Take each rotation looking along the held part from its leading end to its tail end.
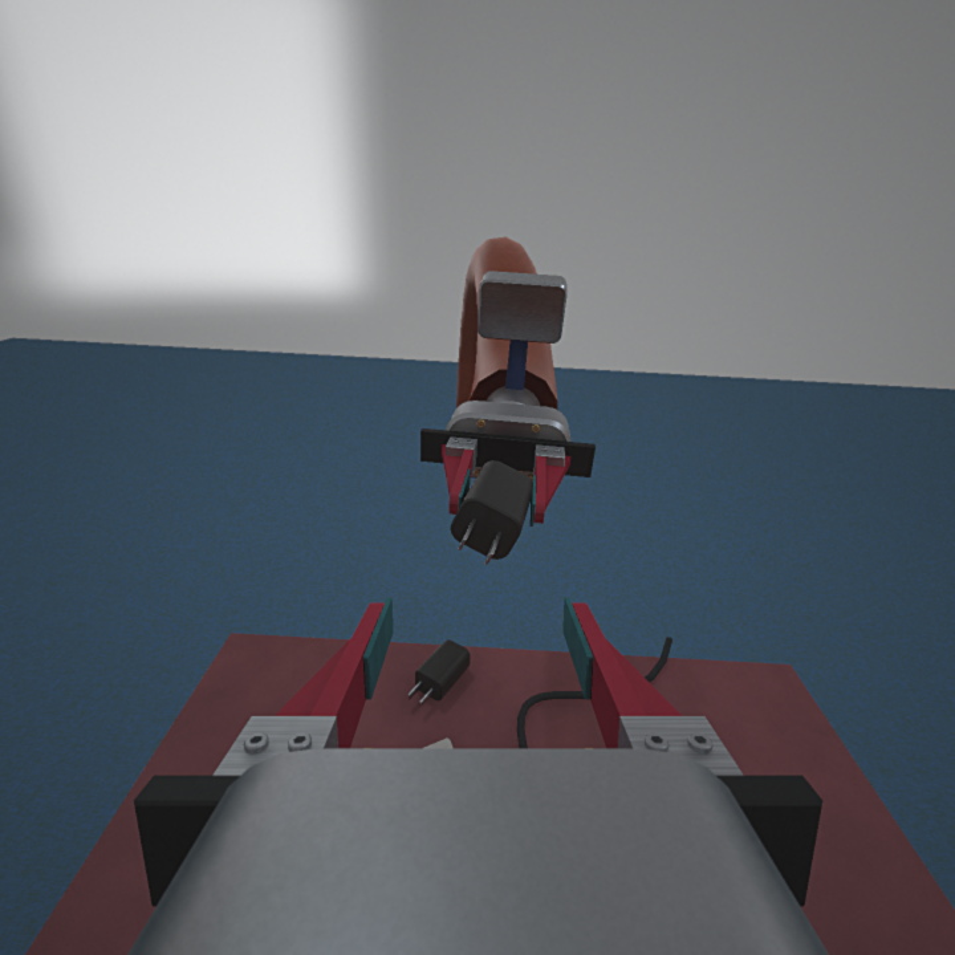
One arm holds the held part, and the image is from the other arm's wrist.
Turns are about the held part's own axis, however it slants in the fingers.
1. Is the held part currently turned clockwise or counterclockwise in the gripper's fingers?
clockwise

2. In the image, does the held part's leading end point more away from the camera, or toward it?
toward

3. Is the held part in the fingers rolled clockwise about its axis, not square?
yes
